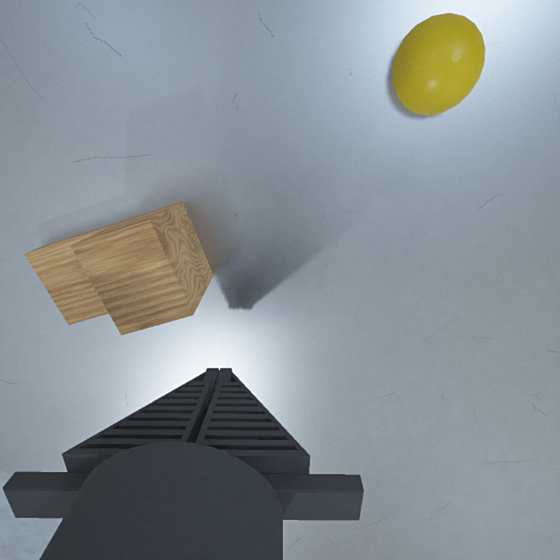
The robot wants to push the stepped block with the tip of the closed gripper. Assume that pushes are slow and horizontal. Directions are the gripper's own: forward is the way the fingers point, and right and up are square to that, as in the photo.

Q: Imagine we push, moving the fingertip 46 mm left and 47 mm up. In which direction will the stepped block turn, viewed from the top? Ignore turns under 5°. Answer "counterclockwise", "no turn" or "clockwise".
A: clockwise

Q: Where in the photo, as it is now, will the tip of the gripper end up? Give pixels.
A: (102, 279)

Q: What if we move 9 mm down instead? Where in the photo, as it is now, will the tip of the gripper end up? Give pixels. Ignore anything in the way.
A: (221, 389)

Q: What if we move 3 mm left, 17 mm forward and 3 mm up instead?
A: (218, 346)

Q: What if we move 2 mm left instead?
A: (214, 373)

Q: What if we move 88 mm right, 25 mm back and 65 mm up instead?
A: (465, 261)

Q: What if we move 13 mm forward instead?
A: (224, 357)

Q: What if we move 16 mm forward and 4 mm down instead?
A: (225, 360)

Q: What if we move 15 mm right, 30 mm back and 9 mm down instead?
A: (246, 441)
